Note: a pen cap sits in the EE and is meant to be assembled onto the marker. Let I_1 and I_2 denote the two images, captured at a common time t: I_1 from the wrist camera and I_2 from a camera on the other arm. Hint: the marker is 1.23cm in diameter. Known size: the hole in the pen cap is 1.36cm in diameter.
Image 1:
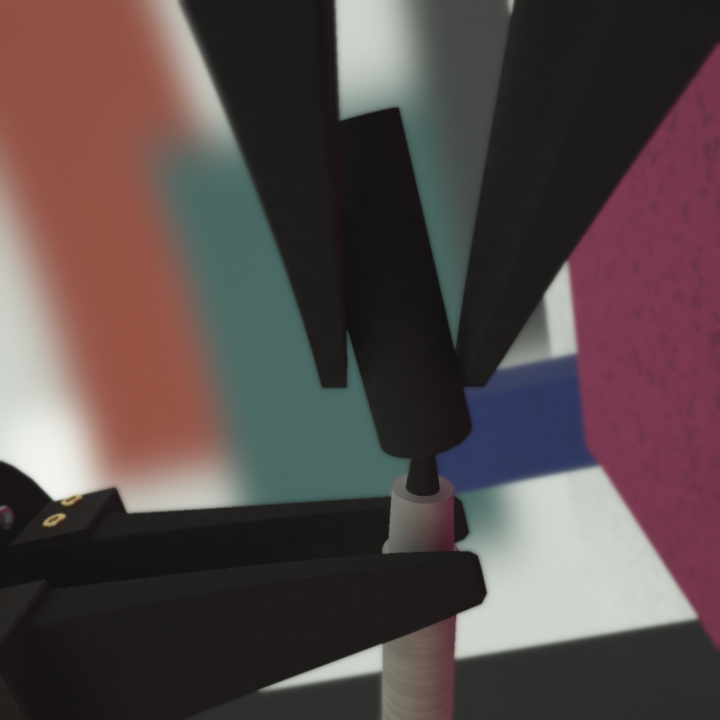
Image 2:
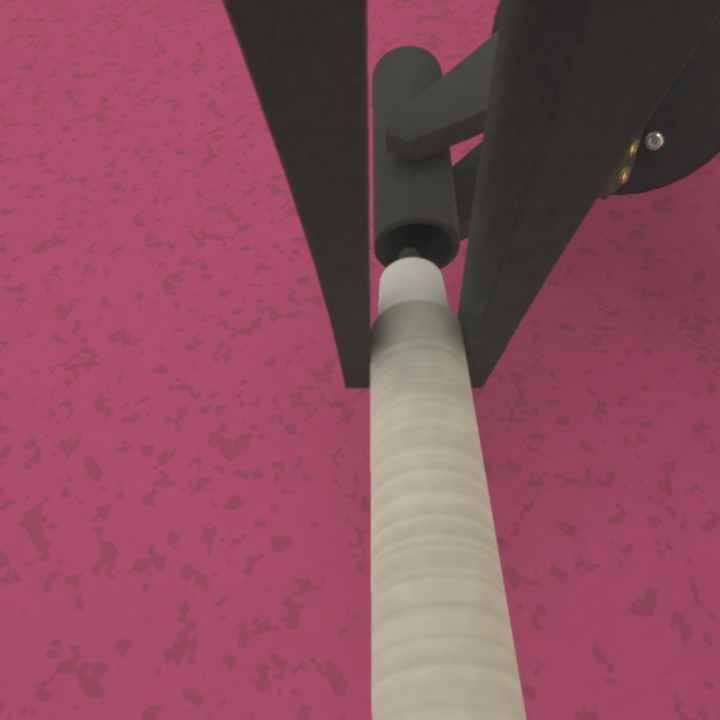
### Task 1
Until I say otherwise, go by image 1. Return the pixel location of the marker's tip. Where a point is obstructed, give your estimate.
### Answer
(423, 444)

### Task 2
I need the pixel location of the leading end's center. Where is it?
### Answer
(425, 435)

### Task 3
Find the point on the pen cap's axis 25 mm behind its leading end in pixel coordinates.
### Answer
(390, 297)

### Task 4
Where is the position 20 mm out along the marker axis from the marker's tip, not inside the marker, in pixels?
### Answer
(426, 334)

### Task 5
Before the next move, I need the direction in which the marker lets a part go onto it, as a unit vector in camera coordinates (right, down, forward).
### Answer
[0.01, 0.95, 0.31]

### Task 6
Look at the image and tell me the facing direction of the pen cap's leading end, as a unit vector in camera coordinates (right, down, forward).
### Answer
[0.26, 0.92, 0.30]

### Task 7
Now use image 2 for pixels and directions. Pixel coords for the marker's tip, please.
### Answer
(408, 255)

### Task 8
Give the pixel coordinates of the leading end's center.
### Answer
(416, 248)

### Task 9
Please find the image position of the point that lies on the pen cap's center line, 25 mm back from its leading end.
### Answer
(411, 158)

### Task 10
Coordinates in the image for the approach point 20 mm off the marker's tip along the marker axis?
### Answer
(404, 200)

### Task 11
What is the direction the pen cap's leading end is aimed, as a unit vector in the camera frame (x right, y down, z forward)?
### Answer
[0.00, 0.85, -0.52]

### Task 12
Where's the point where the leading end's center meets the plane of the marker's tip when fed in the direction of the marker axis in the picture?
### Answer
(417, 256)

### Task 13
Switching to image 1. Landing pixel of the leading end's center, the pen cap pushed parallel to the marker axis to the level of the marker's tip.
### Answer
(425, 448)

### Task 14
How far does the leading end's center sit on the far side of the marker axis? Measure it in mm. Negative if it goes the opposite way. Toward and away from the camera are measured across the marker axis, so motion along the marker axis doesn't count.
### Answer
-1.6

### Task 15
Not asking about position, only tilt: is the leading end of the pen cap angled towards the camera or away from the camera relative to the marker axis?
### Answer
Away

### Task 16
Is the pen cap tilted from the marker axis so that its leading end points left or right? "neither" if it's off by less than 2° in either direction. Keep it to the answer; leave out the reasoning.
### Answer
Right

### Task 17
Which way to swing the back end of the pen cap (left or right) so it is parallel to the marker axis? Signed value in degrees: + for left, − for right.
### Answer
-14

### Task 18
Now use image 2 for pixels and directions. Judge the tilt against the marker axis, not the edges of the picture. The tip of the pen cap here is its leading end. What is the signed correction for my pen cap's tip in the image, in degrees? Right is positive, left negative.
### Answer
2°

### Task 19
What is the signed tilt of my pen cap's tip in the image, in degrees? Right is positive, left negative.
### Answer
-2°

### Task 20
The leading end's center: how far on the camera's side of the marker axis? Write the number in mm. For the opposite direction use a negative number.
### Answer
-0.3
